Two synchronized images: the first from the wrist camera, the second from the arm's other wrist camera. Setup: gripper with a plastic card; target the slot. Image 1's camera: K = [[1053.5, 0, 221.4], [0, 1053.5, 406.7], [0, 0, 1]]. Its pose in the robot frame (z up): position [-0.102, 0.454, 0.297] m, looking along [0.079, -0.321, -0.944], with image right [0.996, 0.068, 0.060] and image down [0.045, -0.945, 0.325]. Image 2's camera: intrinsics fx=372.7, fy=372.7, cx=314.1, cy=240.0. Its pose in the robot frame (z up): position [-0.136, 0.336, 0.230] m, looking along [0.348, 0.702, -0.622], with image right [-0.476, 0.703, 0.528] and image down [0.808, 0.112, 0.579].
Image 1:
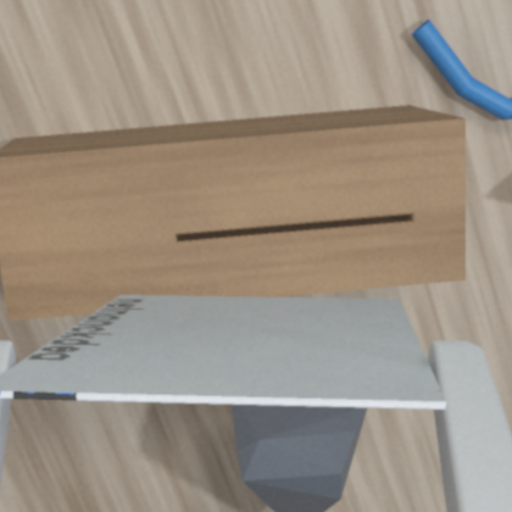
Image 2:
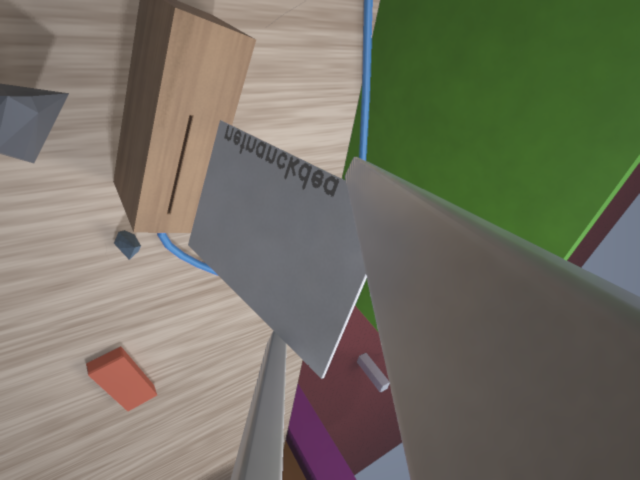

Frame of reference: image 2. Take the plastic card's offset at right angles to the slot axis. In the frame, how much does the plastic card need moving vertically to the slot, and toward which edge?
14.0 mm, toward the bottom edge

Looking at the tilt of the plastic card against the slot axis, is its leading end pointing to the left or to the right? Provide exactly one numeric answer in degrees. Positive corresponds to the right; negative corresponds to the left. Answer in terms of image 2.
-9

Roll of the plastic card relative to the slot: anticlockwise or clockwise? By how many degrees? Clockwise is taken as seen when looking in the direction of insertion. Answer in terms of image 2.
4° clockwise

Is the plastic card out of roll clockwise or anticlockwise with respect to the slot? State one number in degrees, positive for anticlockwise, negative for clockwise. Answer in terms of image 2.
-4

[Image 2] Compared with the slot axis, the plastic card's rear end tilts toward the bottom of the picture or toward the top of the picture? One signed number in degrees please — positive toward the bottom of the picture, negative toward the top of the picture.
-5

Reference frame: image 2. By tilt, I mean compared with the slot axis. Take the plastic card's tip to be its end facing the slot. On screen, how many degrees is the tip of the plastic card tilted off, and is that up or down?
5°, down
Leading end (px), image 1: (258, 299)
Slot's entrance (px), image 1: (295, 228)
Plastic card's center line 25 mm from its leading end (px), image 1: (248, 318)
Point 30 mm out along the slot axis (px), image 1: (313, 252)
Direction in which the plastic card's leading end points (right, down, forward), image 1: [0.10, -0.23, 0.97]
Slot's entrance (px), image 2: (179, 167)
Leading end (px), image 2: (203, 185)
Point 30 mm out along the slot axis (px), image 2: (199, 198)
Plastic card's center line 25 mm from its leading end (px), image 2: (236, 209)
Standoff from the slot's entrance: 0.0427 m
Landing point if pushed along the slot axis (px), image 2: (173, 142)
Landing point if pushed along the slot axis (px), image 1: (241, 257)
